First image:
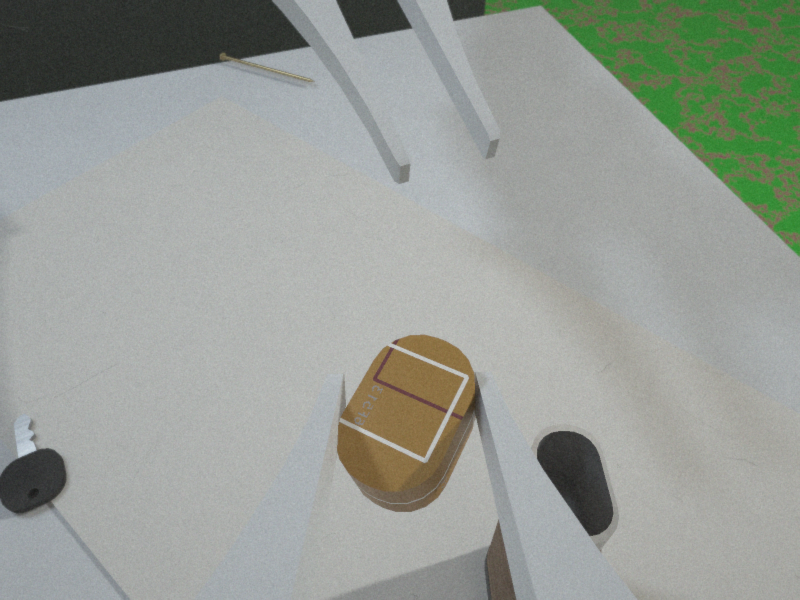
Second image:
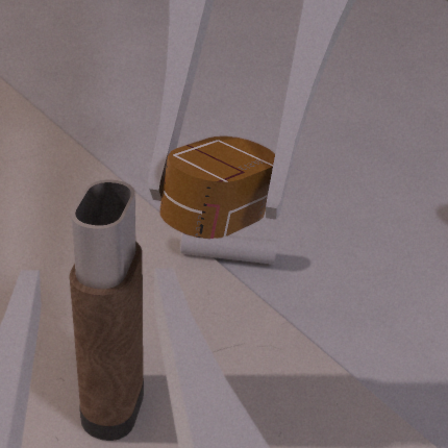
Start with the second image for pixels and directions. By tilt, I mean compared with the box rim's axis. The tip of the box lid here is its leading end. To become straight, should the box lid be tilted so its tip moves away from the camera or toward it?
It should be tilted so its tip moves away from the camera.
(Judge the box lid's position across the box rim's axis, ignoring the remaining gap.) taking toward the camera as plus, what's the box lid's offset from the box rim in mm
+15.8 mm
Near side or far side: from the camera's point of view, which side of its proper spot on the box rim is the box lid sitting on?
Near side
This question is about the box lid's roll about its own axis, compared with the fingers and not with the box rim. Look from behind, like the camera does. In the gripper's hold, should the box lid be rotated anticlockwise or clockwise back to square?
It should be rotated anticlockwise by 28.1 degrees.
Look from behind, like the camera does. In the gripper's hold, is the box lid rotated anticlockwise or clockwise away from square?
It's rotated clockwise by 28.1 degrees.
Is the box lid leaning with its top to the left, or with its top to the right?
Top to the right
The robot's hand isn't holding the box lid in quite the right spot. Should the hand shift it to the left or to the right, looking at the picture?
It should shift it to the left.
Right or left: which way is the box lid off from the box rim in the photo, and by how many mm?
Right, 31.3 mm
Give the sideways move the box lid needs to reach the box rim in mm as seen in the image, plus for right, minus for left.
-31.3 mm
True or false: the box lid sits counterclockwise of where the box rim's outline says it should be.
False.
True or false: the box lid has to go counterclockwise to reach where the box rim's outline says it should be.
True.
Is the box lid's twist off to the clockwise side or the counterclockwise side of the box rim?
clockwise
